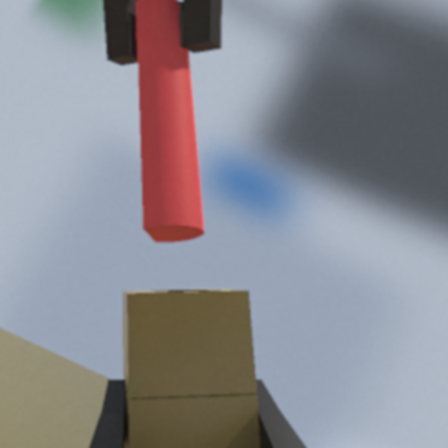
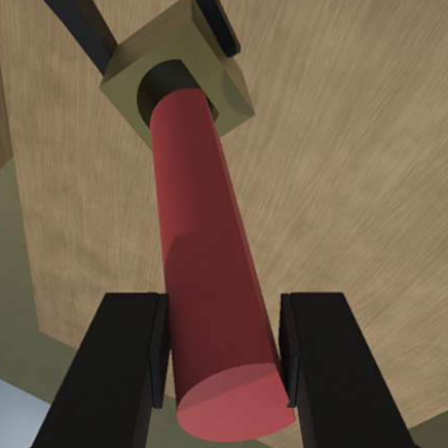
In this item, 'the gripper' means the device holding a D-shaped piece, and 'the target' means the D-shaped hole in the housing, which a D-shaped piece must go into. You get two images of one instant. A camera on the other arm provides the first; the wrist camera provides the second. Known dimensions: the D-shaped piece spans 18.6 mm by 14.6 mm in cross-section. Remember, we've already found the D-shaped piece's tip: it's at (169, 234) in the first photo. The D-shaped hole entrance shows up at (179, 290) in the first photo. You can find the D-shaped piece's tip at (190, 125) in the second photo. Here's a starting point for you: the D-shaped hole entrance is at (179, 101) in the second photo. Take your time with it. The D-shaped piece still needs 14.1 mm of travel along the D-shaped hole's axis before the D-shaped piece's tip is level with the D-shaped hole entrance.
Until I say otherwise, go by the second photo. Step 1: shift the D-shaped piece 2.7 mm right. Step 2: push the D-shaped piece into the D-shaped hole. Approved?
Not yet. That move goes the wrong way. Swing the D-shaped piece's tail end 5 deg left and 8 deg towards the camera, pivoting on its tip. Roll it 17 deg counterclockwise, as seen from its tail end. Shift the D-shaped piece 2.7 mm left. Then push it straight in.
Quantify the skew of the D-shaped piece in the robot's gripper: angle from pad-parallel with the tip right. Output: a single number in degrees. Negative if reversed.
-9
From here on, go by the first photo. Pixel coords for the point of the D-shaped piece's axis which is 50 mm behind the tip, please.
(160, 71)
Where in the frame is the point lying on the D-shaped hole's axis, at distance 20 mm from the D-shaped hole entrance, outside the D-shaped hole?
(176, 210)
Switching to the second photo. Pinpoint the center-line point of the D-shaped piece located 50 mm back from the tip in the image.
(222, 283)
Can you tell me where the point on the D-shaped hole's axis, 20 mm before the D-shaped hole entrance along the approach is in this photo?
(178, 133)
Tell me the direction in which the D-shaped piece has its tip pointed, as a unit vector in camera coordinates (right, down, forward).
[-0.17, -0.65, 0.74]
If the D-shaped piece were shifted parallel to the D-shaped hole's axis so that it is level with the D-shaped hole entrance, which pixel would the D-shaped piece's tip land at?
(190, 103)
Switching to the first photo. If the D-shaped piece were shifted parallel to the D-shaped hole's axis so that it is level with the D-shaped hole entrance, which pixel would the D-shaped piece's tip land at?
(171, 290)
